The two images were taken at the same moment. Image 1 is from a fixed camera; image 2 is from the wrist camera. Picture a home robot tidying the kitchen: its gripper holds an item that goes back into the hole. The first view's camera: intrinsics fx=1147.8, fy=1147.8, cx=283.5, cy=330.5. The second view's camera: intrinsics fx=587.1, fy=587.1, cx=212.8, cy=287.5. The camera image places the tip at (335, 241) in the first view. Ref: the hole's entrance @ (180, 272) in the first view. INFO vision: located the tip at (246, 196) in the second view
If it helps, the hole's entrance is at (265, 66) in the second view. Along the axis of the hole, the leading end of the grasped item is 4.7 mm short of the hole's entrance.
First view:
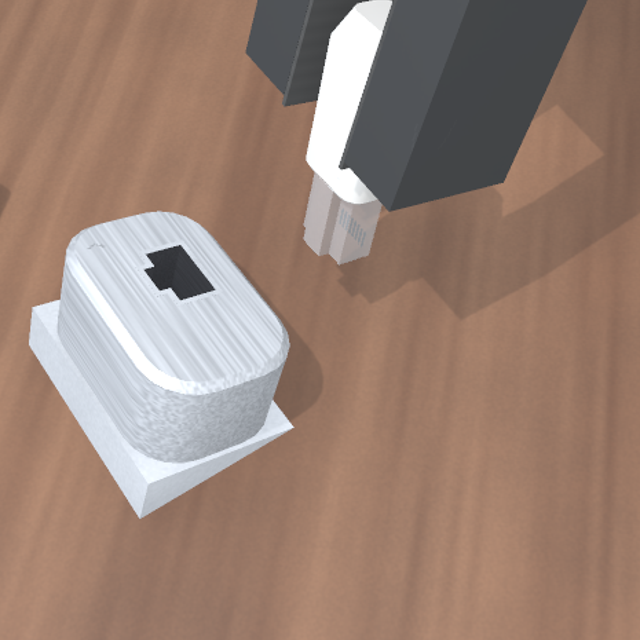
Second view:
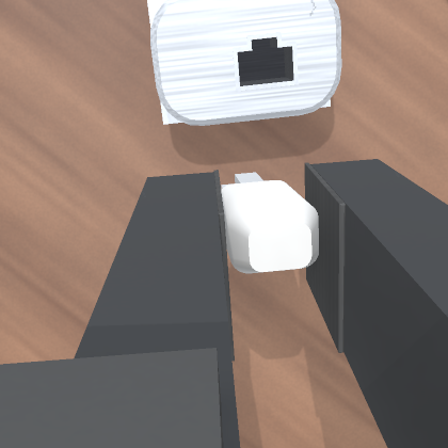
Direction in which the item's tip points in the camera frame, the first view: [-0.15, 0.71, 0.69]
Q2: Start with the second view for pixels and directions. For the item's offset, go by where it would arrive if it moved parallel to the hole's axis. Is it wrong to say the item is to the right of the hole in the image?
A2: Yes
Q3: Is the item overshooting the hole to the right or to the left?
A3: left
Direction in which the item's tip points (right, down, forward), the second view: [-0.07, -0.33, 0.94]
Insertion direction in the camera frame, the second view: [-0.02, -0.39, 0.92]
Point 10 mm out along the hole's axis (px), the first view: (189, 229)
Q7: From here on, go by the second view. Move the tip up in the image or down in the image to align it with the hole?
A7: Up
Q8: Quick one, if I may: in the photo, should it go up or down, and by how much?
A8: Up, 28.6 mm
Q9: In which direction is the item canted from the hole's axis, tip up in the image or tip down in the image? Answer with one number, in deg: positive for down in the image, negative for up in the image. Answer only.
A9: 3
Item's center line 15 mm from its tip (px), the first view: (351, 175)
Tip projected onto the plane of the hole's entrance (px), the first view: (328, 260)
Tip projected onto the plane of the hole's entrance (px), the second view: (245, 191)
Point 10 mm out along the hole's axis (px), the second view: (270, 68)
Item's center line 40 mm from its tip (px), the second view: (274, 239)
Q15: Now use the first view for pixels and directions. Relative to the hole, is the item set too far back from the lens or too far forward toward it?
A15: Too far back from the lens, 14.3 mm.
